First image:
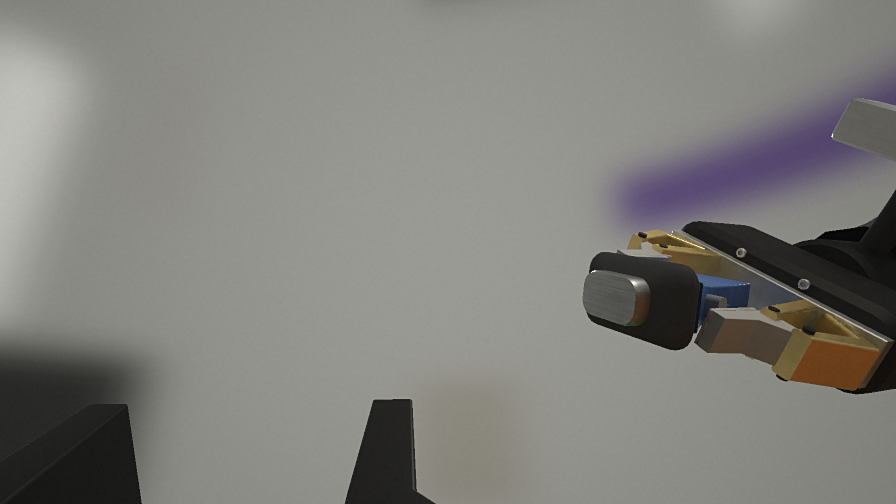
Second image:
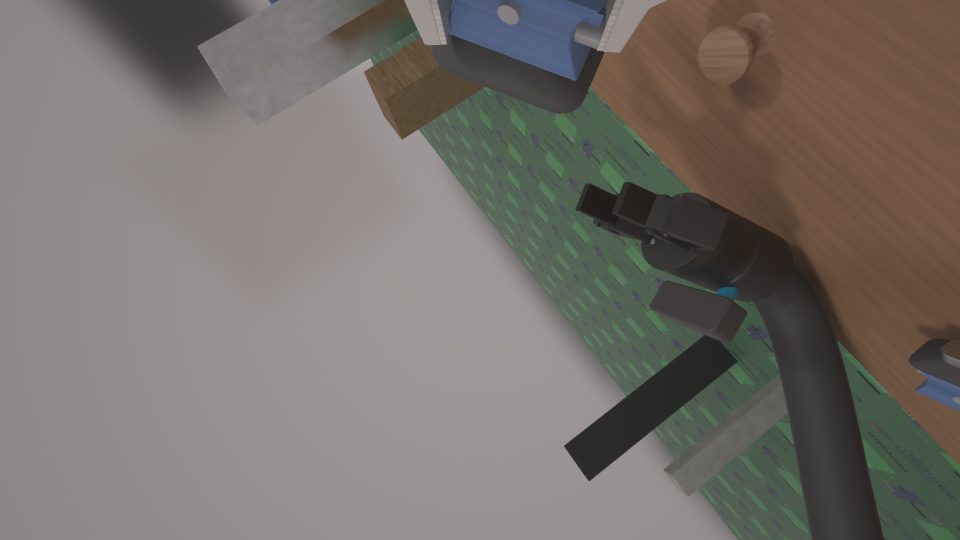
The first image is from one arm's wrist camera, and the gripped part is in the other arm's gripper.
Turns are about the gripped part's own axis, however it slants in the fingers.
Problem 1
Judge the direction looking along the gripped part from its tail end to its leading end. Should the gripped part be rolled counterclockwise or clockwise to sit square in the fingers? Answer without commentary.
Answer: Counterclockwise
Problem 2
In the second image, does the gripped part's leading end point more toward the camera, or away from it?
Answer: Away
